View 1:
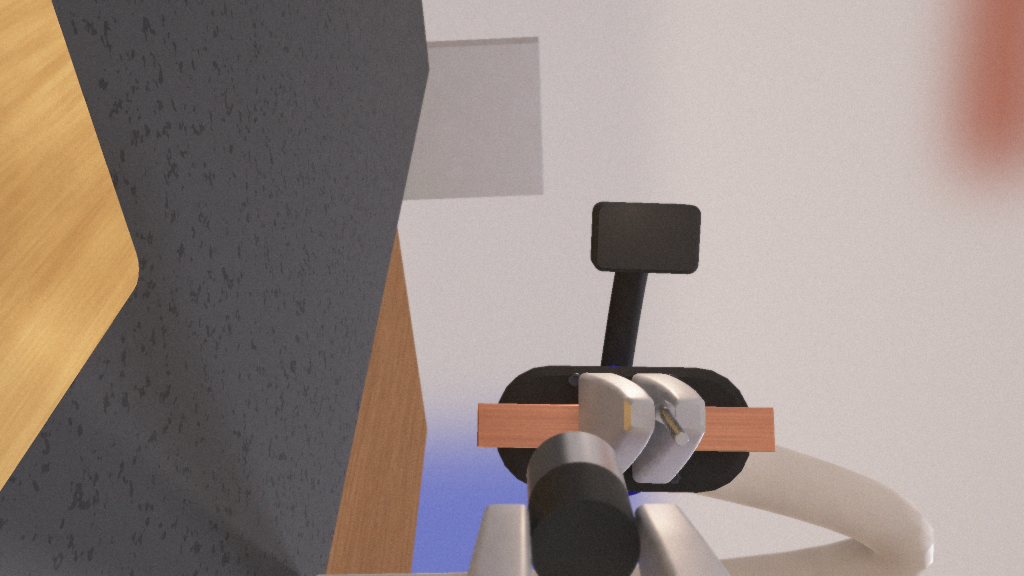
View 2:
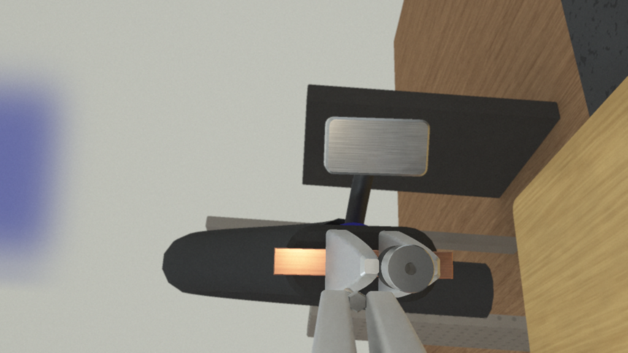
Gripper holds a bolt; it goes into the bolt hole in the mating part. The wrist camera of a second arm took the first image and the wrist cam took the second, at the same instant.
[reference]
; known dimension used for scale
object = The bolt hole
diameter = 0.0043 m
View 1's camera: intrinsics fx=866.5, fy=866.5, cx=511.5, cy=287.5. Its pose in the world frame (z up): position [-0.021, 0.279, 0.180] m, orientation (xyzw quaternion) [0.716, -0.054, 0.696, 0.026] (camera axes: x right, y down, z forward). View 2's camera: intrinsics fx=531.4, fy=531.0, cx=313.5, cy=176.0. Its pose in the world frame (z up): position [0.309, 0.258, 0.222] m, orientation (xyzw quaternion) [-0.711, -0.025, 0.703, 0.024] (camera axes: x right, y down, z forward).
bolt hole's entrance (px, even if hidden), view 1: x=573, y=473
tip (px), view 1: x=681, y=439
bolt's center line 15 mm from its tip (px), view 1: x=666, y=414
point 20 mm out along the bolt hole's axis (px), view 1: x=566, y=426
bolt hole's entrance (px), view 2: x=410, y=268
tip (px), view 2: x=347, y=292
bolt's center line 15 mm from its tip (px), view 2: x=355, y=300
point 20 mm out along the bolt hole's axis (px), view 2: x=425, y=270
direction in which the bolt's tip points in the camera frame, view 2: [-0.08, 0.09, 0.99]
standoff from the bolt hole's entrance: 28.5 mm
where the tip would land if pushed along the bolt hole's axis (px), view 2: x=338, y=287
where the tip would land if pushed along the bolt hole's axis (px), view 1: x=712, y=508

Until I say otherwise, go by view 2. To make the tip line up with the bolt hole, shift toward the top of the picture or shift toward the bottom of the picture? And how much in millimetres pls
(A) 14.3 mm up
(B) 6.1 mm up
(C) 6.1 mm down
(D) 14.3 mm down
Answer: B

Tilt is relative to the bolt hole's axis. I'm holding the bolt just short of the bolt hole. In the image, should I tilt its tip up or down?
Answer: Down

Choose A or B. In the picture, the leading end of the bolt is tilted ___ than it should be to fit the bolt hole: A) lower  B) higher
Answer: B

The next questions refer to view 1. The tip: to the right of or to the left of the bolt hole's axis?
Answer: right

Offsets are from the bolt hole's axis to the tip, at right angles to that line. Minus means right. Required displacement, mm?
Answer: 21.6 mm

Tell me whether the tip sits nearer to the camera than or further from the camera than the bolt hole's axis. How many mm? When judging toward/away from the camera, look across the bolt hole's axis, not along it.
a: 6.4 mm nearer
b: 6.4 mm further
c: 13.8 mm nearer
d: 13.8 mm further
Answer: d

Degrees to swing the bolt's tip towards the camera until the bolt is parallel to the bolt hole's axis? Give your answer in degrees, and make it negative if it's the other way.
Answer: -2.6

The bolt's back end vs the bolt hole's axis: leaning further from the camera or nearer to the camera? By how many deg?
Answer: further, 2.6°
